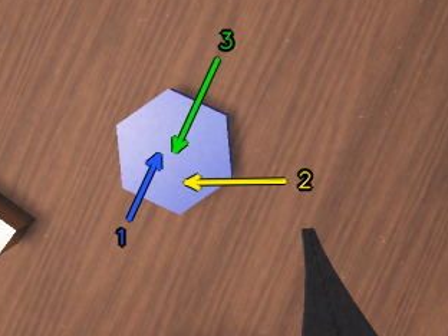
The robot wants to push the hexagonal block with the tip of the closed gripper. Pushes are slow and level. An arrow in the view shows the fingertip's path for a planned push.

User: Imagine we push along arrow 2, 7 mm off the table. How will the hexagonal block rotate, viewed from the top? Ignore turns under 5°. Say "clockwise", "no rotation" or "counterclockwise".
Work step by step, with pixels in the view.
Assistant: The push goes from [284, 181] to [187, 182].
In the view, it goes mostly left.
The center of mass is at [176, 150].
The push's line passes below the center of mass.
Pushing left, below the center of mass, turns it clockwise.
Answer: clockwise
